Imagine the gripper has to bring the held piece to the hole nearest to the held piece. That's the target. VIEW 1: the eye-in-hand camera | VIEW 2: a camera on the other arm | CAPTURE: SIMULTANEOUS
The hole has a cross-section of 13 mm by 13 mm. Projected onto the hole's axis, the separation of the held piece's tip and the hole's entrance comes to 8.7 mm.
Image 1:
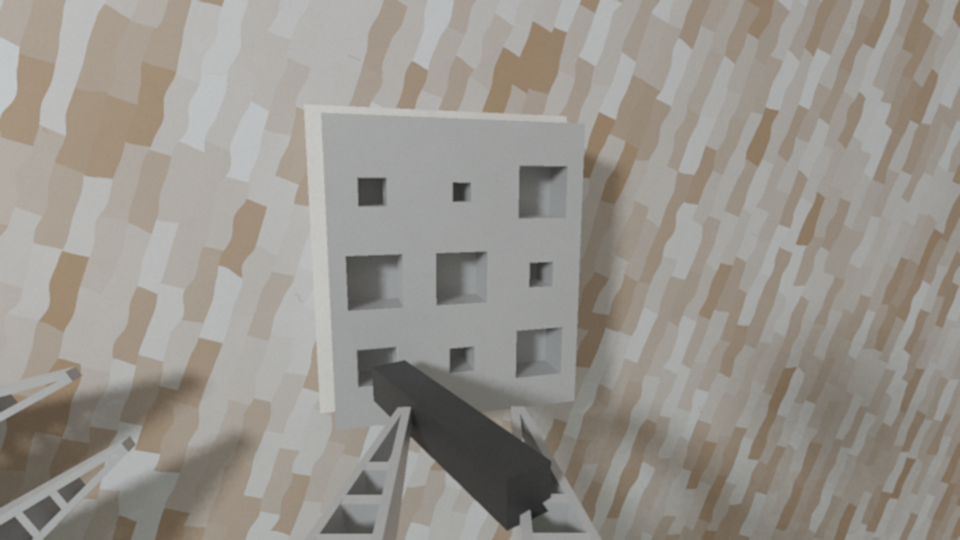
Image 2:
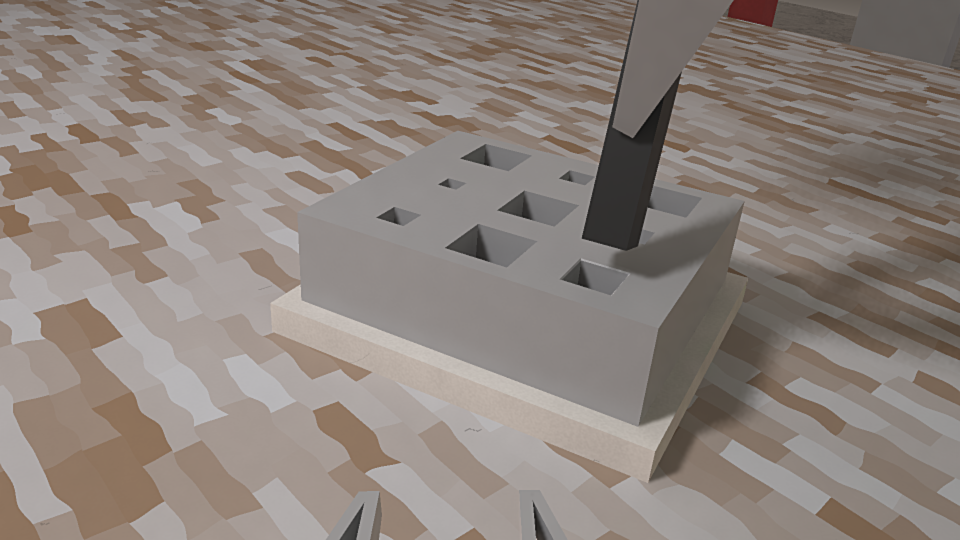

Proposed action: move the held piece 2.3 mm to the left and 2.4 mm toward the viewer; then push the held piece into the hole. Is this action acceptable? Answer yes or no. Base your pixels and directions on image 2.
No. Tilt the held piece's back end 5° to the left and 16° toward the viewer, pivoting on its leading end. Then make that move, and slide it straight in.
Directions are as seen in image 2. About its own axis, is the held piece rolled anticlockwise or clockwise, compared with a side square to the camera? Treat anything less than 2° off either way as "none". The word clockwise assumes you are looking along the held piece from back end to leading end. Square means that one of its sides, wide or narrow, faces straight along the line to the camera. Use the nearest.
clockwise
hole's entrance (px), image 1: x=377, y=367
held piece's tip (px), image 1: x=389, y=380
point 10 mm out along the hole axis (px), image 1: x=380, y=378
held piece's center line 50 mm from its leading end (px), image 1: x=470, y=446
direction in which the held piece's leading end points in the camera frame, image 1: [-0.54, -0.14, 0.83]
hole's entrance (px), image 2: x=595, y=276
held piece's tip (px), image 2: x=610, y=242
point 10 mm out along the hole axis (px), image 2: x=601, y=240
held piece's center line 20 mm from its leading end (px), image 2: x=629, y=162
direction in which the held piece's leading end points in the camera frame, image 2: [-0.20, 0.95, 0.22]
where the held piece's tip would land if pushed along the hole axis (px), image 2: x=605, y=273
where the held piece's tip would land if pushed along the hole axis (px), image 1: x=386, y=370
